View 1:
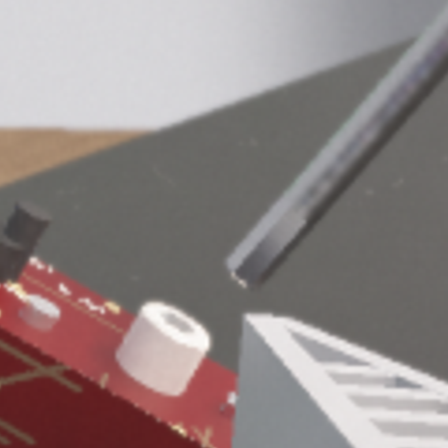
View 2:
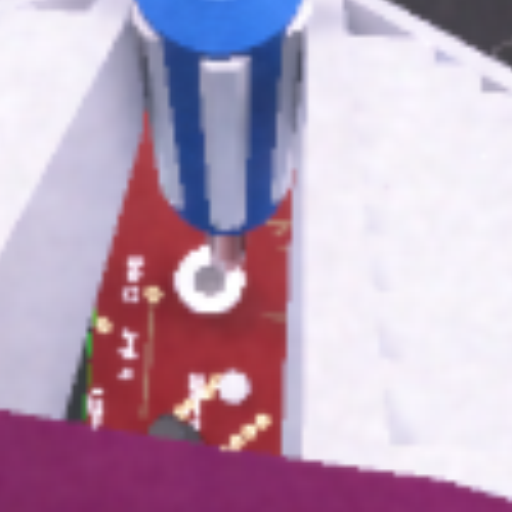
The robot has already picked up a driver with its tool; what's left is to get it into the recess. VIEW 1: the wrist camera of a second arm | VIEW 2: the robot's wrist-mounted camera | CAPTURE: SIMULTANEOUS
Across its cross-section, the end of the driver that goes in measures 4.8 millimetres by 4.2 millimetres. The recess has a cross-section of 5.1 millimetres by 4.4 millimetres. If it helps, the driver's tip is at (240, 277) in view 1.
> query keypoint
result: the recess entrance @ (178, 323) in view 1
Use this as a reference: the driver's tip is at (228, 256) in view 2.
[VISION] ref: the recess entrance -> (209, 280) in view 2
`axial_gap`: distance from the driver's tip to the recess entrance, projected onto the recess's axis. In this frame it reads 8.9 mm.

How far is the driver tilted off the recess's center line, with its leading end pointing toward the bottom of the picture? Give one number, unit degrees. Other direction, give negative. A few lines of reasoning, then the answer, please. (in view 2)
Leading end at (228, 256)
50 mm back along its center line: (225, 168)
If it were straight, that would be at (220, 254)
The difference has a component of 86.8 px toward the top of the picture
At about 9.8 px/mm, that's 86.8 / 9.8 = 8.9 mm
Its tail end leans asin(8.9 / 50) = 10° that way, so its leading end points toward the bottom of the picture
Final answer: 10
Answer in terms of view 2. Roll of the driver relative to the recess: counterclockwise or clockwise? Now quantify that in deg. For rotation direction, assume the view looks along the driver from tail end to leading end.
Hard to tell from this view: probably between 8 degrees clockwise and 25 degrees counterclockwise. I'd look again from closer, or from another side.
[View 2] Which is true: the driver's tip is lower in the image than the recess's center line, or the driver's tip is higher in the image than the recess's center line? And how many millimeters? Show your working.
Leading end at (228, 256), recess at (209, 280)
Gap along the axis ≈ 8.9 mm
Pushed straight in, it lands at (229, 257)
Its miss has a component of 23.9 px toward the top of the picture
Scale that way ≈ 7.58 px/mm
Offset = 23.9 / 7.58 = 3.2 mm
Final answer: higher, 3.2 mm
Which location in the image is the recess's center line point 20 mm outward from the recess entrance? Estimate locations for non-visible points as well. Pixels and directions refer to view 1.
(265, 172)
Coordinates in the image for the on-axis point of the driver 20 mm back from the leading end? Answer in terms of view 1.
(359, 140)
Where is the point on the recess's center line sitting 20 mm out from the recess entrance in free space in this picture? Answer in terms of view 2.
(205, 282)
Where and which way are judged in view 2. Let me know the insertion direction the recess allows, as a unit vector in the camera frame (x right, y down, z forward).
[-0.06, 0.24, 0.97]
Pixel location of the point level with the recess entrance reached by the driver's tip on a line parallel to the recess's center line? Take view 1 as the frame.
(201, 344)
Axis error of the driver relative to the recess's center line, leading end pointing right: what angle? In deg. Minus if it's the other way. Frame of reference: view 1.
-10
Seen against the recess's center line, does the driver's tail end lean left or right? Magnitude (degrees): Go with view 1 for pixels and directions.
right, 10 degrees
